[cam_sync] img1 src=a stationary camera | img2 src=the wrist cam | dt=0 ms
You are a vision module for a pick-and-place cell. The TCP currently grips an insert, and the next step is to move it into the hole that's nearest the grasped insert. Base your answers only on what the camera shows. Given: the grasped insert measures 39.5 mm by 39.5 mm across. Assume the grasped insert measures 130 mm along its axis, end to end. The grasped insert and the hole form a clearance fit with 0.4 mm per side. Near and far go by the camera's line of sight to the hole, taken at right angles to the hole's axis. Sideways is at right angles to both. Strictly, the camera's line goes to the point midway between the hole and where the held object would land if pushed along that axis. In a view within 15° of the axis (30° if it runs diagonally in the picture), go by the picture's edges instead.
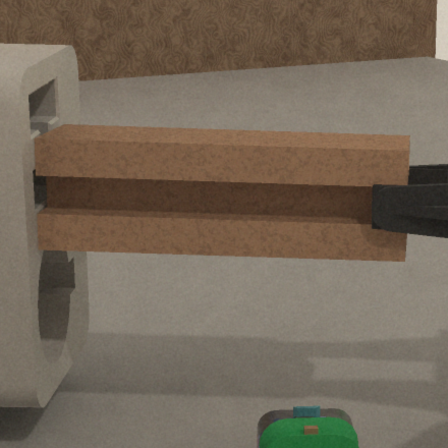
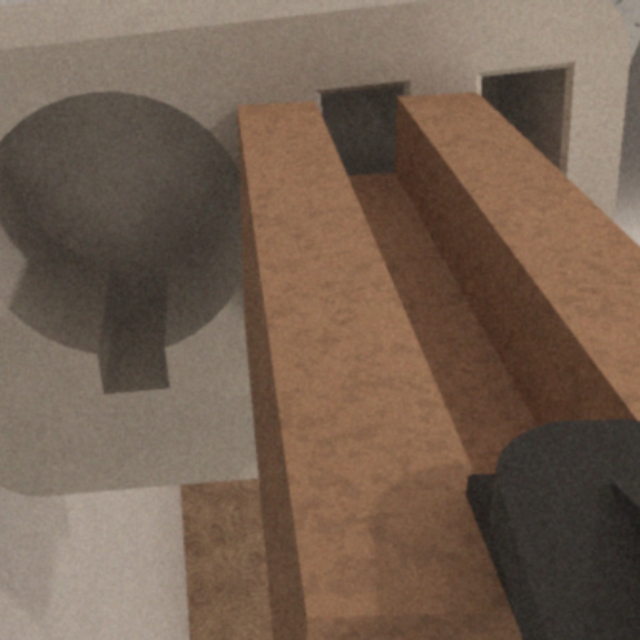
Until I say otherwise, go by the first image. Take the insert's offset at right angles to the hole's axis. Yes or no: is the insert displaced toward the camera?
No
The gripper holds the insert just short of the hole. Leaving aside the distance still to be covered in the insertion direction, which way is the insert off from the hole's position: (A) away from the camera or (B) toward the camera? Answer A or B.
A
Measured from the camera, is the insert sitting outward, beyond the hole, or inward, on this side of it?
Outward
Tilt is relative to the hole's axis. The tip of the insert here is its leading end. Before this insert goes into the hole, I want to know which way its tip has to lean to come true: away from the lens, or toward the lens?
Toward the lens
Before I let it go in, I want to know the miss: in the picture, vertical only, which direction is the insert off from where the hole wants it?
Down
